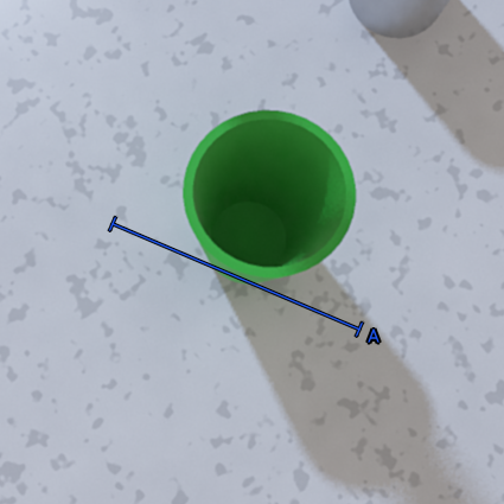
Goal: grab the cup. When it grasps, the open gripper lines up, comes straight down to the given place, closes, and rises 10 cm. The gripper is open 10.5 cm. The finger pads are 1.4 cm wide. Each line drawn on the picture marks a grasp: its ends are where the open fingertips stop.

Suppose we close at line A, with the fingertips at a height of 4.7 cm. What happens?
It slips out as the fingers close.
